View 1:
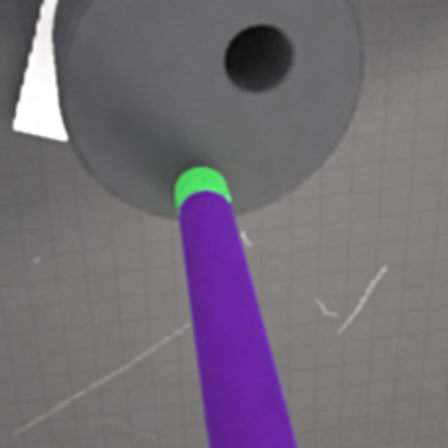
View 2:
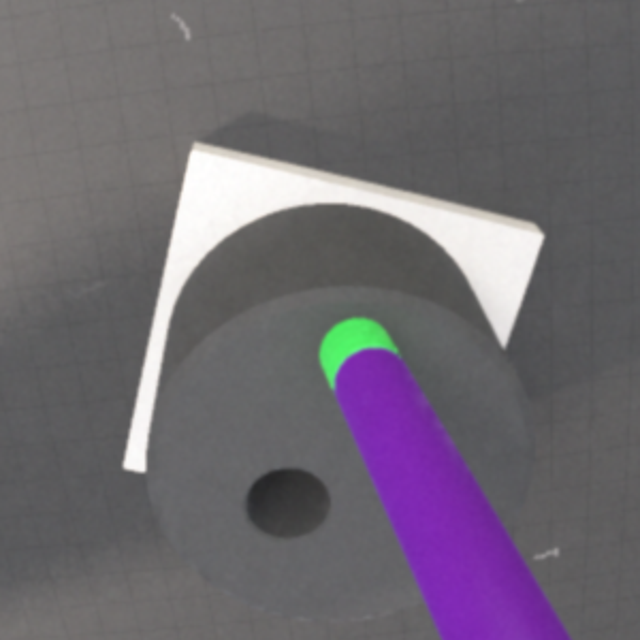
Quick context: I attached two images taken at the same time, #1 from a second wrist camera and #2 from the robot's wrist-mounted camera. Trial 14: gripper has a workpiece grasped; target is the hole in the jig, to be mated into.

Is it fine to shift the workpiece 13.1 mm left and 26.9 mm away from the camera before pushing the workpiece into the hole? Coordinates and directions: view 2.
No. Swing the workpiece's back end 7° left, pivoting on its leading end. Then make that move, and slide it straight in.
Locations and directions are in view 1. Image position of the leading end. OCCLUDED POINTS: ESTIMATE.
(200, 188)
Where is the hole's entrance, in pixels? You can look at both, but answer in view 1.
(258, 59)
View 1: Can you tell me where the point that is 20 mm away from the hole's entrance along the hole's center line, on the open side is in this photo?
(290, 88)
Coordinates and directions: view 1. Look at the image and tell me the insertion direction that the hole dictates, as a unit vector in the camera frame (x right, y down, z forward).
[-0.05, -0.38, 0.92]
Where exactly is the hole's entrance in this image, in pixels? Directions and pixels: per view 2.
(288, 505)
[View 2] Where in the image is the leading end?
(354, 349)
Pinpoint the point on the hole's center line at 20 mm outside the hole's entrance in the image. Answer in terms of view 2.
(292, 580)
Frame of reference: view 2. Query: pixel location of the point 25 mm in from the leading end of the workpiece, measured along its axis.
(394, 425)
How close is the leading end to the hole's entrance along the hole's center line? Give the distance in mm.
0.7 mm
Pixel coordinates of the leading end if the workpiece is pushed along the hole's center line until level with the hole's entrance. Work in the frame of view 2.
(354, 347)
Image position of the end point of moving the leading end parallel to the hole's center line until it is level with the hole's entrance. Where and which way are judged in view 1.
(199, 187)
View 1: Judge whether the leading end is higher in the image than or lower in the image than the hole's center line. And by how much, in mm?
28.2 mm lower
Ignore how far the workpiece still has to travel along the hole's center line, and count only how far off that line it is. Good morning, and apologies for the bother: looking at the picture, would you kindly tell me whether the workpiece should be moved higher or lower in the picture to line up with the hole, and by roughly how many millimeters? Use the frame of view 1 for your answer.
Higher, by 28.2 mm
